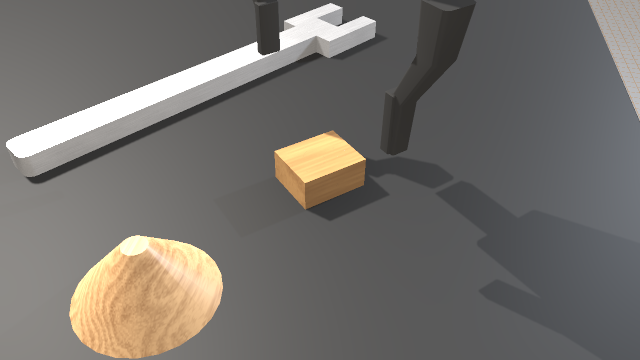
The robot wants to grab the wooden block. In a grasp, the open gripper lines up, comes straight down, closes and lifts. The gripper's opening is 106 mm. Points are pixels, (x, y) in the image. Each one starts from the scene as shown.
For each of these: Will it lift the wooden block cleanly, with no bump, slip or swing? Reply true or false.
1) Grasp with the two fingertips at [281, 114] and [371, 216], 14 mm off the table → true
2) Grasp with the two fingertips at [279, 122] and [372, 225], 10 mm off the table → true
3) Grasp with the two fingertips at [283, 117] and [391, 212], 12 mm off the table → true
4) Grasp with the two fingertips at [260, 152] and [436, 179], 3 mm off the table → false
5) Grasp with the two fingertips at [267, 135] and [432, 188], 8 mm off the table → false
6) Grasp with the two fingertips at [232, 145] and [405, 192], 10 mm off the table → true
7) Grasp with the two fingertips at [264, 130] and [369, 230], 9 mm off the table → true
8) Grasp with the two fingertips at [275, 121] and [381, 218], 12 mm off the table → true
